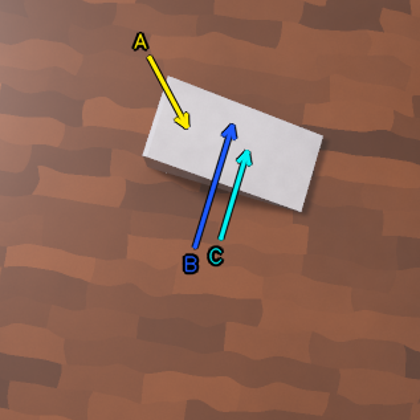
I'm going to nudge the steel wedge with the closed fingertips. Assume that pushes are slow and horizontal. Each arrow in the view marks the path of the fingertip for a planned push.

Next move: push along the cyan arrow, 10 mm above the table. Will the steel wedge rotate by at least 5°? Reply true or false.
true
